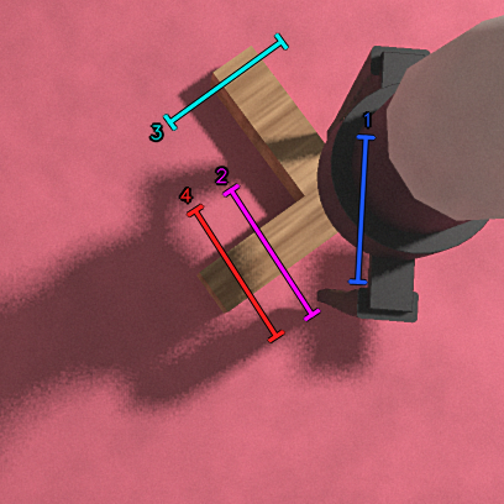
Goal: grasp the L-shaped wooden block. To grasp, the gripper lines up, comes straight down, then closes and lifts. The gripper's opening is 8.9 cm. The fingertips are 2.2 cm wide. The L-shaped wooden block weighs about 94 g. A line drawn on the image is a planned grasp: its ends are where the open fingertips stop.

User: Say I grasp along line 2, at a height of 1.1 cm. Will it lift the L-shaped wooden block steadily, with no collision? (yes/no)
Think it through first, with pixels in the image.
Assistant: Open fingertips: (231, 190) and (312, 314)
Way in: clear.
The fingers overlap it by 1.7 cm from their tips.
Width at the pads: 2.9 cm
Once gripped, the pads press on it head-on.
Weight: about 94 g
Center of mass: (279, 187), 3.9 cm horizontally from the middle of where it's gripped
The pads can hold that.
Answer: yes
